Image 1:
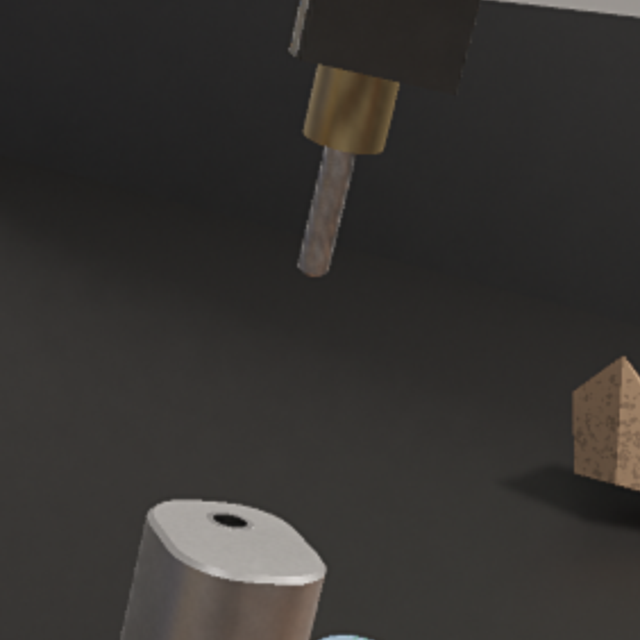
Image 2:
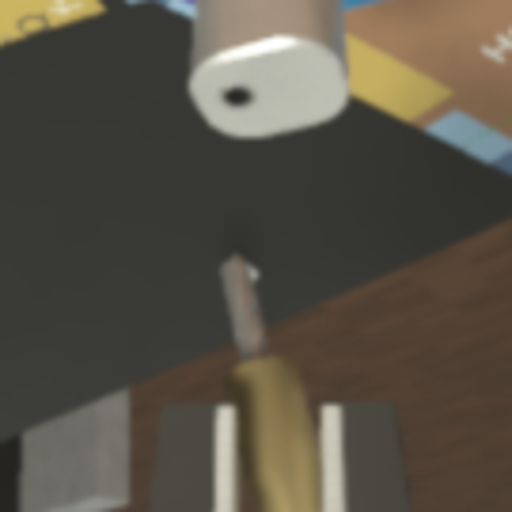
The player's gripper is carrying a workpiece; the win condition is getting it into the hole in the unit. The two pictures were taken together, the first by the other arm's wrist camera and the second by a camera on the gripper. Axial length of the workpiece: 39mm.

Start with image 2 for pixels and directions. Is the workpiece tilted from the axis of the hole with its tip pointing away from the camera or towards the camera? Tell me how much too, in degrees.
0°

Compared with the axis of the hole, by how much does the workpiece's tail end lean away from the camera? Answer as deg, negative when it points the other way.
0

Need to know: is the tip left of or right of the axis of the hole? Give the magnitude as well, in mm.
Left, 0.2 mm

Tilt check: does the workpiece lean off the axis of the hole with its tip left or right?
Left

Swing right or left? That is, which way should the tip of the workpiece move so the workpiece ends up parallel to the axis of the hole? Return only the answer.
Right

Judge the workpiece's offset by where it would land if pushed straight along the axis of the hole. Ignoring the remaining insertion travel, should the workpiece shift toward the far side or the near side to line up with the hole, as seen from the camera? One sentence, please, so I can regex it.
It should shift toward the far side.
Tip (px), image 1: (311, 272)
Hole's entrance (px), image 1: (230, 521)
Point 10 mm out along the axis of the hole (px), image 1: (246, 450)
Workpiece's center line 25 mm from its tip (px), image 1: (356, 85)
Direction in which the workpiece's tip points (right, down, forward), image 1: [-0.21, 0.89, 0.40]
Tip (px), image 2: (233, 264)
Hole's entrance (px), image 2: (238, 96)
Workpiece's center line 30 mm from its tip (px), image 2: (280, 457)
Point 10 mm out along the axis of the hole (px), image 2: (237, 143)
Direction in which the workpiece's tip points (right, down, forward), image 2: [-0.21, -0.81, 0.55]
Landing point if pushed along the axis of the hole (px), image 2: (237, 83)
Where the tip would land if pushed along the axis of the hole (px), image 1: (253, 525)
